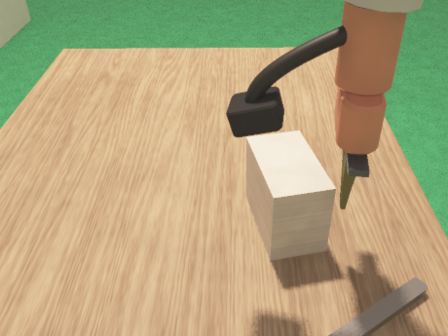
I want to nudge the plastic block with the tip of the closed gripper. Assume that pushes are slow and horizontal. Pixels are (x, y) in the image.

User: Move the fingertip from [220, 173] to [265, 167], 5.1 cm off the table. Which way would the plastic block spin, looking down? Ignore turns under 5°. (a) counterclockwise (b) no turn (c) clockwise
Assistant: c
